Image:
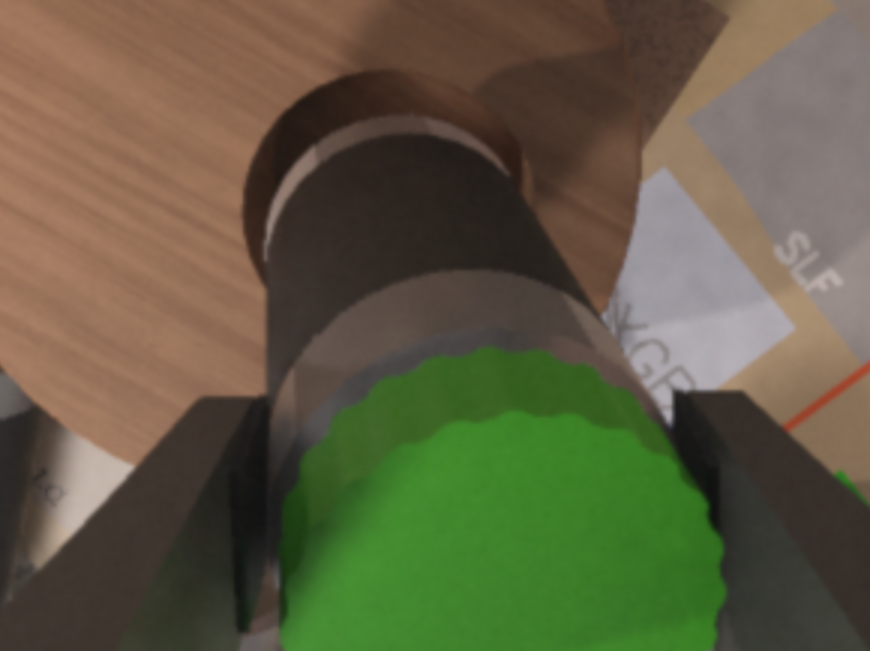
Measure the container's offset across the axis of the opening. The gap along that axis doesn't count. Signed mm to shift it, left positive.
1.6 mm
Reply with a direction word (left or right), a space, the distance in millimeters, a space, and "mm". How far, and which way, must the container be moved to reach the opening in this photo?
left 1.6 mm
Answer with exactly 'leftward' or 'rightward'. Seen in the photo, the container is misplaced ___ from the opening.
rightward
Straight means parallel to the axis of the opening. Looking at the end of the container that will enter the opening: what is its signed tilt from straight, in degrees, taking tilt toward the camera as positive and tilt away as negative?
4°
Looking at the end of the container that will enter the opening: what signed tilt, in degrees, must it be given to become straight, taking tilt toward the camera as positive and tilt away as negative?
-4°
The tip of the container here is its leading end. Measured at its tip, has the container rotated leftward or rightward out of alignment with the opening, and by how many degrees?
Leftward, 9°
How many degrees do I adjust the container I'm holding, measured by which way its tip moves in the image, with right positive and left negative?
9°
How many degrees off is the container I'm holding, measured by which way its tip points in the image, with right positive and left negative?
-9°
